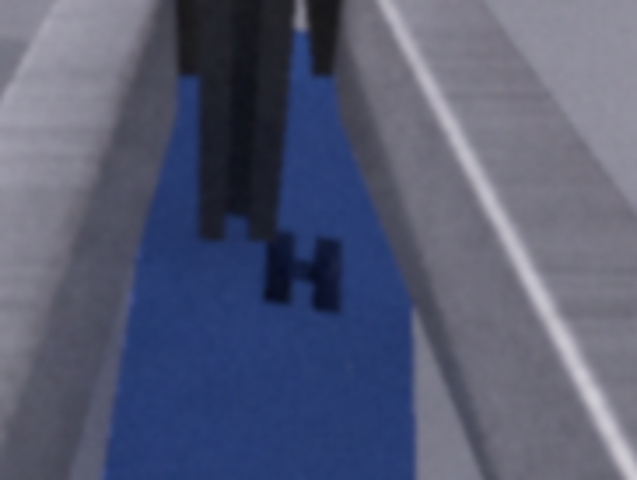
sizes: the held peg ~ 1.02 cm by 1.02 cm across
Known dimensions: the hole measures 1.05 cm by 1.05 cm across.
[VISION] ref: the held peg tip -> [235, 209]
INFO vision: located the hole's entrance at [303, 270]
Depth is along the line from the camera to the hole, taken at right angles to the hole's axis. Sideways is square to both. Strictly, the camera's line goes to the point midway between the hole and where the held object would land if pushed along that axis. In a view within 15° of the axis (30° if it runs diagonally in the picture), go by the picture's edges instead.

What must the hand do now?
Swing the held peg's rear end 9° right and 5° towards the camera, pivoting on its tip. Roll it 6° clockwise, as seen from its rear end. Move the held peg 1.12 cm right and 0.08 cm towards the camera. Then slide it straight in.
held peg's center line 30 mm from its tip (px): [241, 60]
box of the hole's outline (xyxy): [263, 228, 342, 313]
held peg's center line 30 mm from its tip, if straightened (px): [273, 89]
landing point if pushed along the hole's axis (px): [228, 230]
